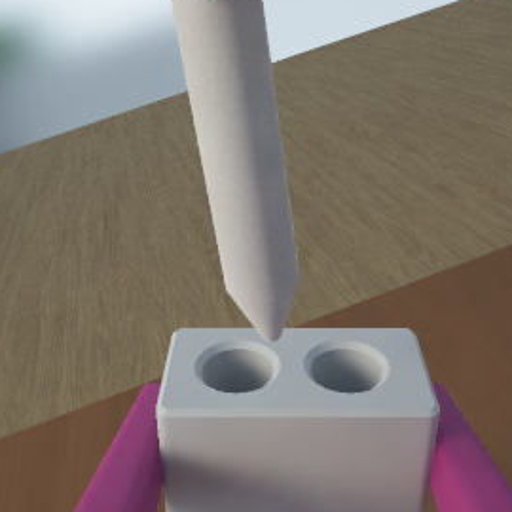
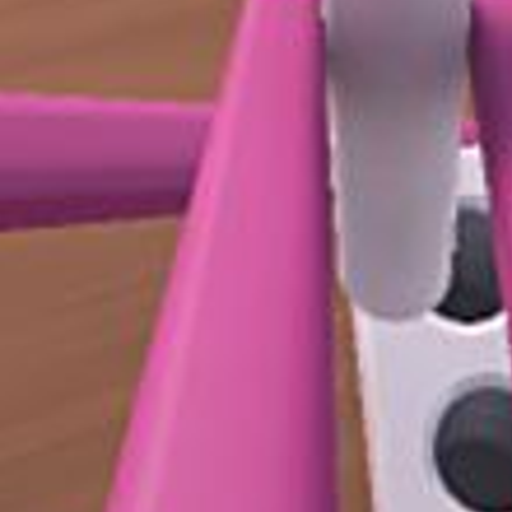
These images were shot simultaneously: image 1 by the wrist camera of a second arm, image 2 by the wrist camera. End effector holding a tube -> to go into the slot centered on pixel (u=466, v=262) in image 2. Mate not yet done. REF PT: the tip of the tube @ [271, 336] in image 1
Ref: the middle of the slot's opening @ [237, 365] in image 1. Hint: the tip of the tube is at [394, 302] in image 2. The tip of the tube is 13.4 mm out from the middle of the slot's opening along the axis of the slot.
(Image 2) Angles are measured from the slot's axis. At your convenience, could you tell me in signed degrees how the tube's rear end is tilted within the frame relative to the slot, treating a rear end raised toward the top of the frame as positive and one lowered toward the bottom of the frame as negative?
+8°

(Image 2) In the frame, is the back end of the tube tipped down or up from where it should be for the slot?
up

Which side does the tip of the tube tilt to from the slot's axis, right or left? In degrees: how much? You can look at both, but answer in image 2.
0 degrees

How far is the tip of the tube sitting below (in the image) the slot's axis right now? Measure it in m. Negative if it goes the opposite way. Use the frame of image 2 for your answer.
0.0074

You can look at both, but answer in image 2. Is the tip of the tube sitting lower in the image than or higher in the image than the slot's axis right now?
Lower
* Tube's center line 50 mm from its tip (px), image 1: [222, 33]
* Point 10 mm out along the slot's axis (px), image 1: [236, 320]
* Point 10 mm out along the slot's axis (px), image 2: [471, 241]
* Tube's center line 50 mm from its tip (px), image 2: [396, 96]
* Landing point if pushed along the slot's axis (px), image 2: [392, 328]
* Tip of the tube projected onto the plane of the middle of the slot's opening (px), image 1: [271, 399]
